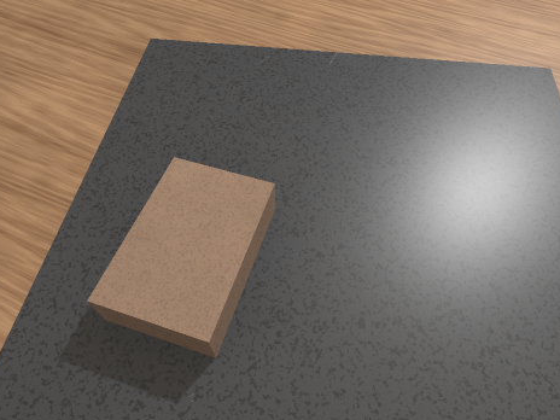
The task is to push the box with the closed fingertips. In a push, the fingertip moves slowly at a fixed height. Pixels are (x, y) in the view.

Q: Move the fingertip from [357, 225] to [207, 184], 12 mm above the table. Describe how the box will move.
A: It slides, and turns counterclockwise by about 45° (seen from above).
